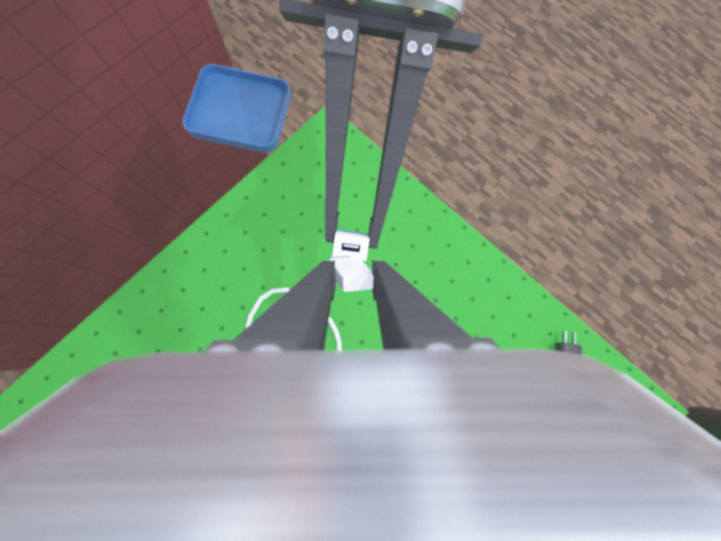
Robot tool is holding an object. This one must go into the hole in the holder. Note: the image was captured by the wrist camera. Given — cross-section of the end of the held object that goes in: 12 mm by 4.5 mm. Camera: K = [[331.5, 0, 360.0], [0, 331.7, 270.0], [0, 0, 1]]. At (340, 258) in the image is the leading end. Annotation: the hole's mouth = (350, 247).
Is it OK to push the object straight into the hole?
Not yet. Swing the object's rear end 14 degrees to the left and 2 degrees toward the top of the picture, pivoting on its leading end. Twist it 8 degrees clockwise, as seen from its rear end. Shift the object 7 mm to the right and 4 mm toward the top of the picture. Then guide it straight in.
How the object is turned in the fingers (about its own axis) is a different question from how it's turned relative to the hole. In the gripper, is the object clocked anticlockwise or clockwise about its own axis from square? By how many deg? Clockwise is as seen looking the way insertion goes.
0 degrees
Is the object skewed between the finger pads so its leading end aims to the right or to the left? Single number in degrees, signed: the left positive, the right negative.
14
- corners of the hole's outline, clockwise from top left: (341, 242), (360, 245), (359, 252), (340, 250)
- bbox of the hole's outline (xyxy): [340, 242, 360, 252]
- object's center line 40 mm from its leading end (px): (355, 279)
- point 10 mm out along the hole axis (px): (350, 250)
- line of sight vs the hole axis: 12 degrees
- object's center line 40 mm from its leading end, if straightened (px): (337, 277)
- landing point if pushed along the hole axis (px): (341, 253)
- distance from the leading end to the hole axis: 8 mm
